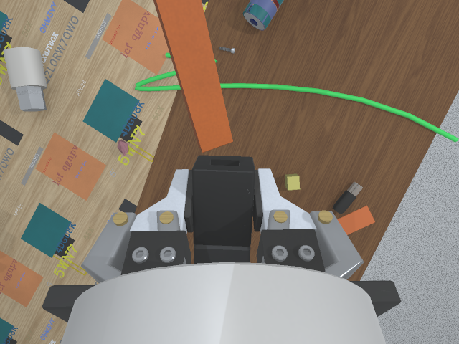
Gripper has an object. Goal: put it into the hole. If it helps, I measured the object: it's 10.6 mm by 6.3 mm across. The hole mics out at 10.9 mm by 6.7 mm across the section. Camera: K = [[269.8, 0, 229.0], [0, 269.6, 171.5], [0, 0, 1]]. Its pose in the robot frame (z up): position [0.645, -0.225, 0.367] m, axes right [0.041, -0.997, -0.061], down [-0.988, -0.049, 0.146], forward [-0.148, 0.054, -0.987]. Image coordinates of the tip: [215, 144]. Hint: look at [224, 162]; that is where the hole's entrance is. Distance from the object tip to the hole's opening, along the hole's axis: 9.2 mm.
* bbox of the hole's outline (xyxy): [209, 159, 239, 165]
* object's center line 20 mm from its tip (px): [199, 84]
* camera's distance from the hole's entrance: 10.1 cm
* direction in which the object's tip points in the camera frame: [0.20, 0.81, 0.55]
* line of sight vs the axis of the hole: 72 degrees
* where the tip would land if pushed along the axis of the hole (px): [215, 170]
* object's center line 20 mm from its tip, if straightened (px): [216, 80]
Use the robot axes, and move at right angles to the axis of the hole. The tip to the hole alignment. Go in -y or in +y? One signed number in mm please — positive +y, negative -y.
-2.5
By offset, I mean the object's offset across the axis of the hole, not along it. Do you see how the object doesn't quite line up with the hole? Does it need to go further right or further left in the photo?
It needs to go further right.
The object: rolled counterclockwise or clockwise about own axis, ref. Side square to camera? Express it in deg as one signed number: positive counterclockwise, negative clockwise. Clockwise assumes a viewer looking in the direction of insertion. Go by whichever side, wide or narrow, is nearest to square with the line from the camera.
+10
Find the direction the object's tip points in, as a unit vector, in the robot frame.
[-0.87, -0.21, -0.44]
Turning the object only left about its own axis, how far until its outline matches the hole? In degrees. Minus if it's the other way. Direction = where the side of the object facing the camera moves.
+19
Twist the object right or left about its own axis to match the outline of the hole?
left
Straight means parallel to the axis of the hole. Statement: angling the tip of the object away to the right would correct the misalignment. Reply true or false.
false
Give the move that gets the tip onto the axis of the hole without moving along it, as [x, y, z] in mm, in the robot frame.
[1.8, -2.5, -8.9]
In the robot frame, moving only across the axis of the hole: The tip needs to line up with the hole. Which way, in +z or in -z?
-z
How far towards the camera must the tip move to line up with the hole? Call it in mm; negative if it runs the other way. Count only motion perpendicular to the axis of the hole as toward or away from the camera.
-8.8
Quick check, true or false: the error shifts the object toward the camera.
True
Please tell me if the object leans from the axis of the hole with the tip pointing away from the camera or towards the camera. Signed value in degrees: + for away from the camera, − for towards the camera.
+14
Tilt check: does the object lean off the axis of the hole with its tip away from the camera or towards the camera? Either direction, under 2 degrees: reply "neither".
away
